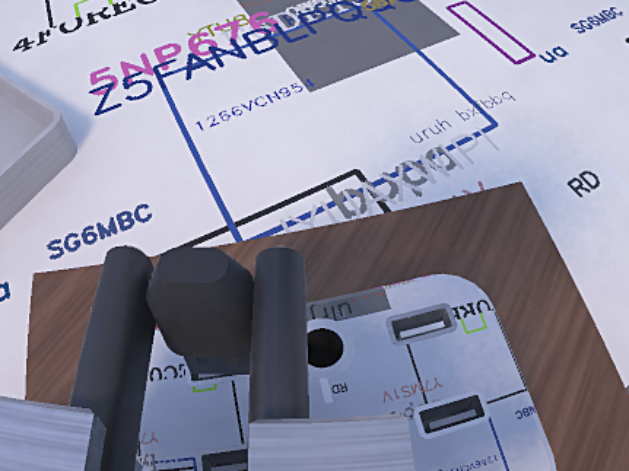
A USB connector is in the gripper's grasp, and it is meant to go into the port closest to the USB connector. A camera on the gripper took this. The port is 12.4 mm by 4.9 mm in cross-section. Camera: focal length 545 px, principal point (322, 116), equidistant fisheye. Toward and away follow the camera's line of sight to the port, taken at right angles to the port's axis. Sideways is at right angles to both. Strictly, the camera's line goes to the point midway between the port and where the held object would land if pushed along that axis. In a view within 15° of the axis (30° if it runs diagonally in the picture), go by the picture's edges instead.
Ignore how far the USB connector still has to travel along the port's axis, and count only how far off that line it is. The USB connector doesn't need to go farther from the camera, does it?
Yes, it does.
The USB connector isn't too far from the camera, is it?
No, it isn't.
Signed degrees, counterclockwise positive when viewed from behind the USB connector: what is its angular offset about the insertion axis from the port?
-10
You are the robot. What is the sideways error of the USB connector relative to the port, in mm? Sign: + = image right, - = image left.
+0.9 mm
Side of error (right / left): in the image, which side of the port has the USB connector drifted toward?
Right
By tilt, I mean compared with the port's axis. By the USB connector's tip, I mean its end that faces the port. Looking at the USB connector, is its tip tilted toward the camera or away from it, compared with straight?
toward
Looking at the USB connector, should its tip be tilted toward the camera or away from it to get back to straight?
away
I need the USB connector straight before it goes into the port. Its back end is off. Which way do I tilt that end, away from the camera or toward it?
Toward the camera.
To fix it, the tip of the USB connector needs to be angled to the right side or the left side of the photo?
It needs to be angled to the right side.
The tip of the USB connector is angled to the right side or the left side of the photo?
It is angled to the left side.
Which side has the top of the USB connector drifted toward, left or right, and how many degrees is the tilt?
Right, 6°
